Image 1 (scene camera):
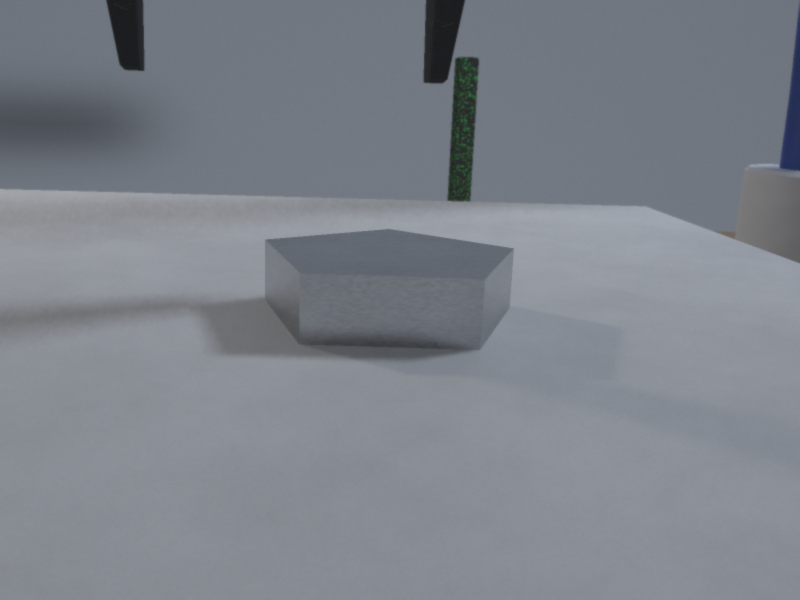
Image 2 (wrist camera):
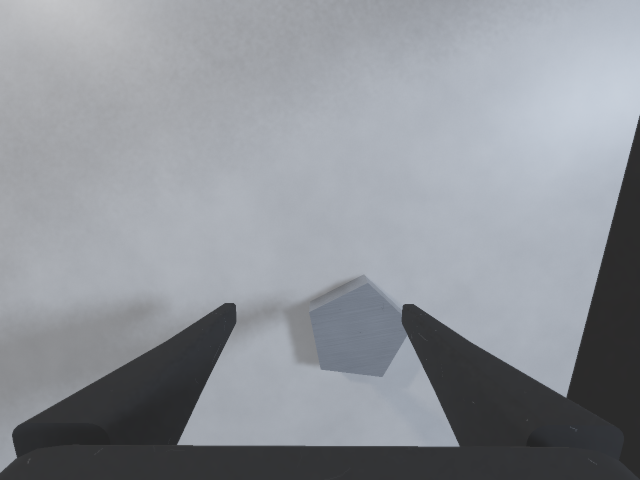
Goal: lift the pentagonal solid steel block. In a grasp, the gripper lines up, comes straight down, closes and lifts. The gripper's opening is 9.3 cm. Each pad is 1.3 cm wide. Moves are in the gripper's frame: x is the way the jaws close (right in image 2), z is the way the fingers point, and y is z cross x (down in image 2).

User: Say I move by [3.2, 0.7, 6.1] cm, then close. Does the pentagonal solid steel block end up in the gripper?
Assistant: No
